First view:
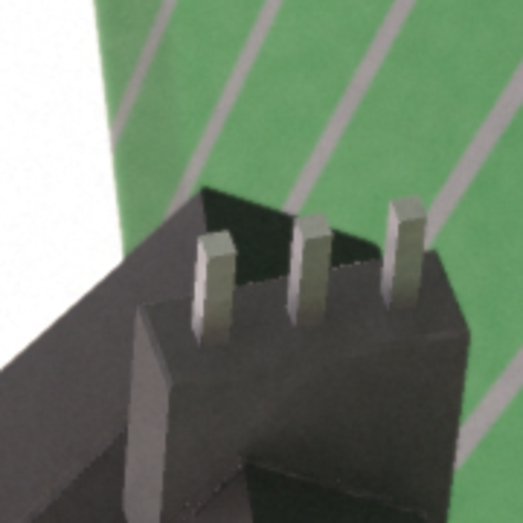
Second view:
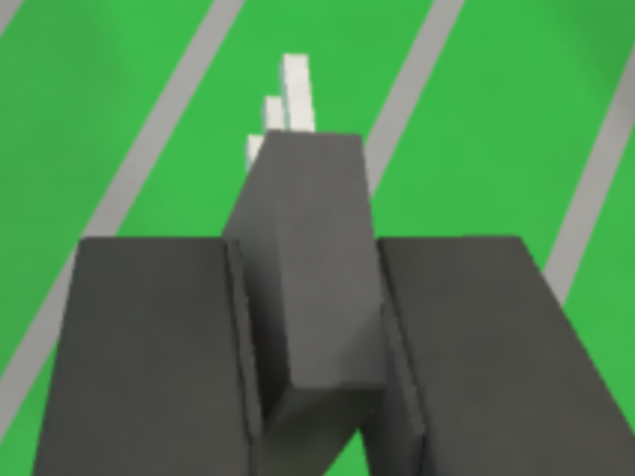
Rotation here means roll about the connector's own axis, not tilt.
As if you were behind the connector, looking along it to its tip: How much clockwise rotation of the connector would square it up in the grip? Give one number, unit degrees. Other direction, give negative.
-9
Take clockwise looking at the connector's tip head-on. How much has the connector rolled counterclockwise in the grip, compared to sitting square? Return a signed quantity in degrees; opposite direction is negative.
9
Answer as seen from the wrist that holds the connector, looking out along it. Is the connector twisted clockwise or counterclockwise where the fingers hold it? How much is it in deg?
clockwise, 9°
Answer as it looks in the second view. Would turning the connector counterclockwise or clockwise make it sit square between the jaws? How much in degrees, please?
counterclockwise, 9°
